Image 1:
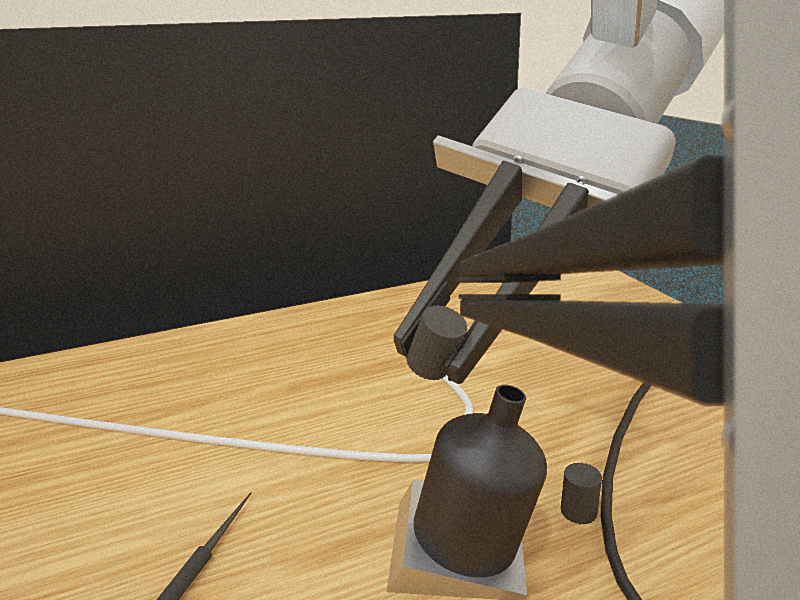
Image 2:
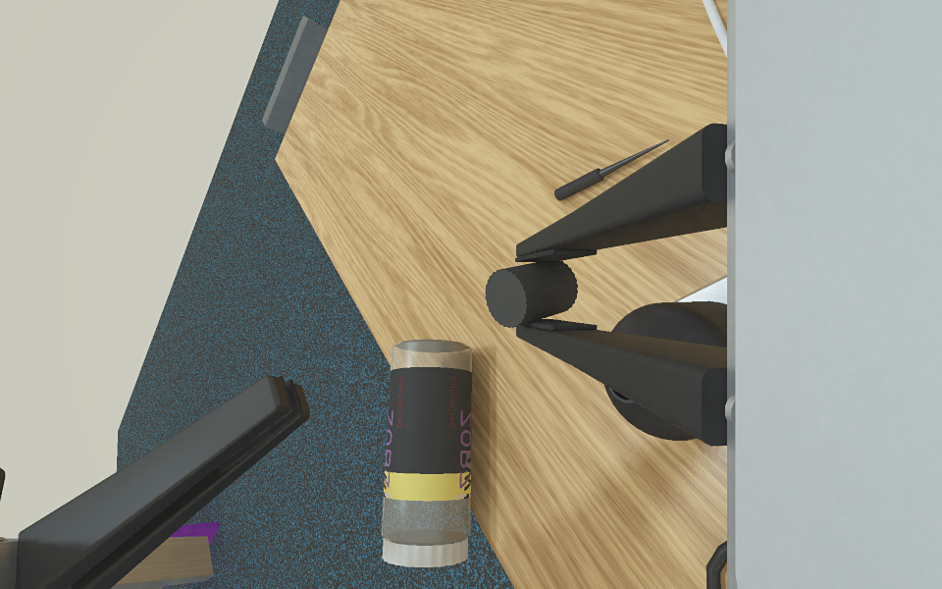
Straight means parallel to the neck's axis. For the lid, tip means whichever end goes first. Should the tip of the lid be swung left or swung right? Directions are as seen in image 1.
It should be swung right.
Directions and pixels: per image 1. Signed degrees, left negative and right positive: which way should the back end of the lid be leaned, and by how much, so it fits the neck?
-7°
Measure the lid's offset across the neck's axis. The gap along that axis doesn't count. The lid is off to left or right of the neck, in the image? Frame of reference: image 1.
Left
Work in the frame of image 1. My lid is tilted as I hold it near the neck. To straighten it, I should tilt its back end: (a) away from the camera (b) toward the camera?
a
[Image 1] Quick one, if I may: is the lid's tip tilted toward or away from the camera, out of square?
Away
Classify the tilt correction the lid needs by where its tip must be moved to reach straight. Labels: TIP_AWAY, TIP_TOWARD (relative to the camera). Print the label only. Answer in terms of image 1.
TIP_TOWARD
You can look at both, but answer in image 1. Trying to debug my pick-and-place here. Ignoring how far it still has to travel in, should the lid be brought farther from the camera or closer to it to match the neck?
Farther
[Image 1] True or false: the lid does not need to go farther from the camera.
False
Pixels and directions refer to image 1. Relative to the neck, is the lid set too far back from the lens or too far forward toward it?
Too far forward toward the lens, 10.7 mm.
